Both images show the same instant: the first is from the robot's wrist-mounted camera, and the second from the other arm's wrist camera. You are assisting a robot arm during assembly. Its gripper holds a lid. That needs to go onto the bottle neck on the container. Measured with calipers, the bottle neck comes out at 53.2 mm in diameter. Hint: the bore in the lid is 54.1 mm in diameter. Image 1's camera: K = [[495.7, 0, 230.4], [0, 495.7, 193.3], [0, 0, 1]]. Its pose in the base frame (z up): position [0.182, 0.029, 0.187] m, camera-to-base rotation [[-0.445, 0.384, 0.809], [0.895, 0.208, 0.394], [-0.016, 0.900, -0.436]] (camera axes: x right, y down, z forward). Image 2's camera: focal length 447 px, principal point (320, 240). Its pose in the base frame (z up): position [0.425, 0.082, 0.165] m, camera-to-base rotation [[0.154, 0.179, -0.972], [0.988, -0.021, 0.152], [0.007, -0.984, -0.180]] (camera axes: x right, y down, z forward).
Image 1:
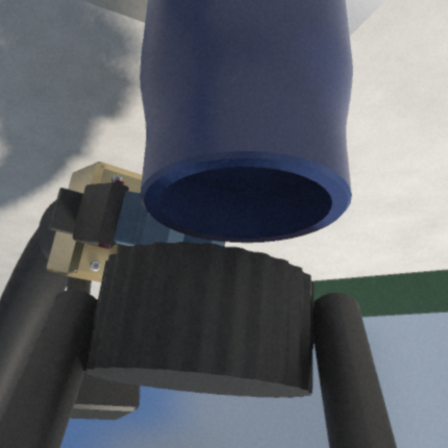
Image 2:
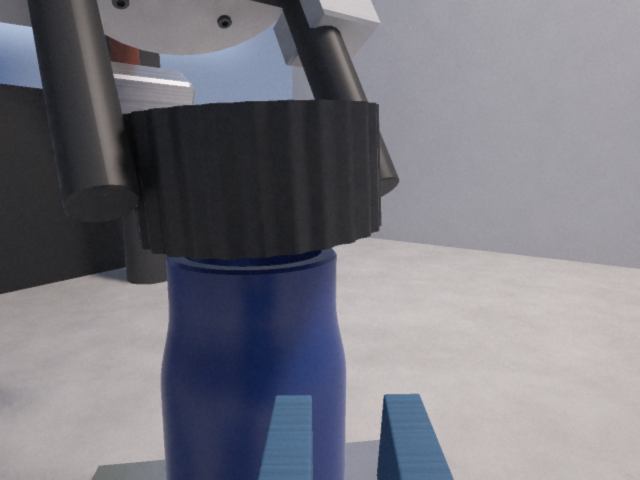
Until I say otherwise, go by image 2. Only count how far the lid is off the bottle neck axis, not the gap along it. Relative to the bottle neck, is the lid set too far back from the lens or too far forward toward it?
Too far forward toward the lens, 26.9 mm.
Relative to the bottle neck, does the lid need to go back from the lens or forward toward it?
Back from the lens, 26.9 mm.
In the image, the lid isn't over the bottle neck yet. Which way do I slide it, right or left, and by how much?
Left, 3.1 mm
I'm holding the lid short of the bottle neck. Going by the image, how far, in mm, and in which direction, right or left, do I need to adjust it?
3.1 mm, left
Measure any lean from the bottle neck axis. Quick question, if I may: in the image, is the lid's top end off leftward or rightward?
It is off 4° leftward.
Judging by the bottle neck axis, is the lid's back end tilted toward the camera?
Yes
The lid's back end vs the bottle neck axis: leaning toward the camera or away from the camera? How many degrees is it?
Toward, 2°
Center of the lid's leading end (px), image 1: (209, 278)
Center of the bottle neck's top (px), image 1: (245, 208)
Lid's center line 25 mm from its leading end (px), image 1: (199, 369)
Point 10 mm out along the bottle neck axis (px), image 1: (245, 245)
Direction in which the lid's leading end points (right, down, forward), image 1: [0.09, -0.90, 0.44]
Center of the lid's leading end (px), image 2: (264, 228)
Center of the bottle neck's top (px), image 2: (253, 250)
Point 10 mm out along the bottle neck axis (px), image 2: (253, 219)
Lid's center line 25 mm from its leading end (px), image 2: (256, 128)
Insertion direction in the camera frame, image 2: [-0.01, 0.98, 0.18]
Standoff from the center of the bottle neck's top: 11.2 mm
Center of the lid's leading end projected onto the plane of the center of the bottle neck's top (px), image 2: (264, 271)
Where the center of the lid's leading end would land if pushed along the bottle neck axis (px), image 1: (210, 242)
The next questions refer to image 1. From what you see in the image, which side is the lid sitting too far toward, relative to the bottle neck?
The left
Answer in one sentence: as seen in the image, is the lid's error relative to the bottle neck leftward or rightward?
Its error is leftward.
